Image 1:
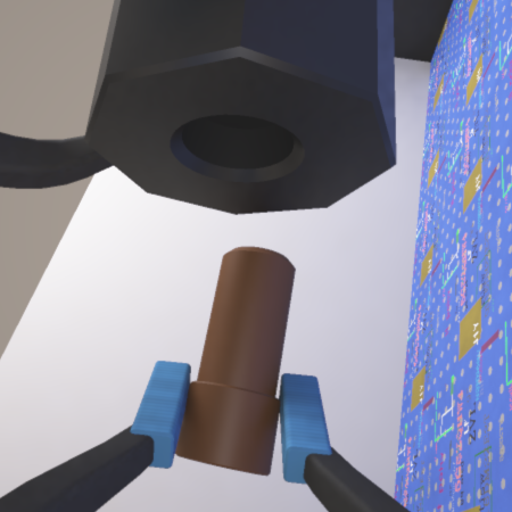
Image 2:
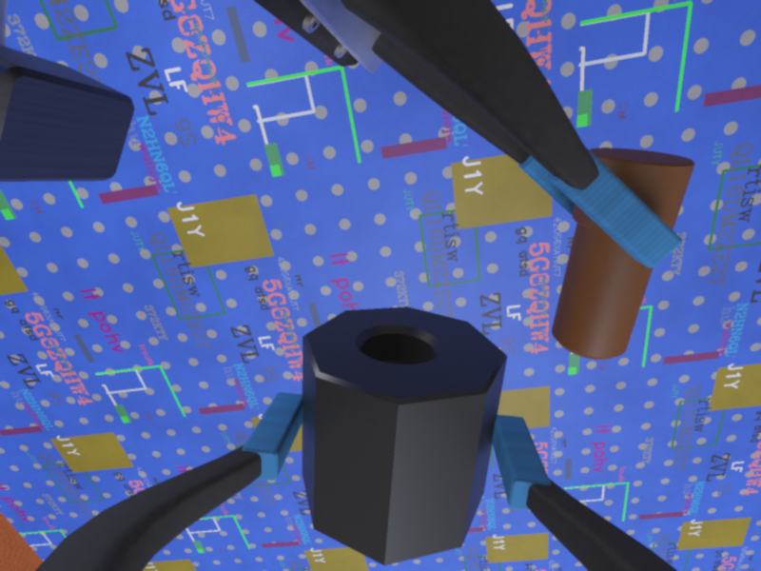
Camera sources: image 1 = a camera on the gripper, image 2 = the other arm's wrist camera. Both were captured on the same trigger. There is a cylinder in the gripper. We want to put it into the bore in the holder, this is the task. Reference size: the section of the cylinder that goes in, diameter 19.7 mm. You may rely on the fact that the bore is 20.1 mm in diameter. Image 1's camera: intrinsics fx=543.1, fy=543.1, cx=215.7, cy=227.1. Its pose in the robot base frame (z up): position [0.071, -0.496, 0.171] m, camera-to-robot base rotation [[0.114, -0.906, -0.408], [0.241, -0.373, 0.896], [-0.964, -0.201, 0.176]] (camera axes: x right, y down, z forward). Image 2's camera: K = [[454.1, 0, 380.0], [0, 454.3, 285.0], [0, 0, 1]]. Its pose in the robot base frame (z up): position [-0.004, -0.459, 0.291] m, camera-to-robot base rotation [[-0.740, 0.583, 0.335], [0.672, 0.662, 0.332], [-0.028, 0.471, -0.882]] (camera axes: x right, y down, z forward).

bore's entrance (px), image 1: (236, 152)
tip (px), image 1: (260, 257)
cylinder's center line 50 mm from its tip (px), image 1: (223, 456)
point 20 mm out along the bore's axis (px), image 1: (226, 258)
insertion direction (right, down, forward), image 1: [0.10, -0.93, 0.36]
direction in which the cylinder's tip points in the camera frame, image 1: [0.20, -0.91, 0.36]
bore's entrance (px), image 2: (398, 342)
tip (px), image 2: (586, 343)
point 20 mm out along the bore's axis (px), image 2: (404, 274)
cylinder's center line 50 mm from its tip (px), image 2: (637, 163)
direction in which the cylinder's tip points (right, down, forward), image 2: [-0.05, 0.90, 0.42]
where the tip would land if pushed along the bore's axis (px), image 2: (585, 349)
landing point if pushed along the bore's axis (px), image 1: (260, 251)
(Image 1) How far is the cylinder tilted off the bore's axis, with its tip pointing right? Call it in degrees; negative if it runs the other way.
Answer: 6
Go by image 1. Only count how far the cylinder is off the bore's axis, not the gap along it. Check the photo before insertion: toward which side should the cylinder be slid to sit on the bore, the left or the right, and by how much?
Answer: The left, 7 mm
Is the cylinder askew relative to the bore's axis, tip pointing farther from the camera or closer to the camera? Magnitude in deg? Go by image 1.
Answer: 0°
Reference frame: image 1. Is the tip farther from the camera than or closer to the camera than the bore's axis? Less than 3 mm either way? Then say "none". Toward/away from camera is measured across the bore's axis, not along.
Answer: farther
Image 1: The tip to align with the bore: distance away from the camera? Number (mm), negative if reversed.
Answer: -53
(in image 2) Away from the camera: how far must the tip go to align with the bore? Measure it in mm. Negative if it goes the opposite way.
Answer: -18
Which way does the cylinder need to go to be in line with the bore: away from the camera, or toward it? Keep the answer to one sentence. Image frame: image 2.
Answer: It needs to go toward the camera.
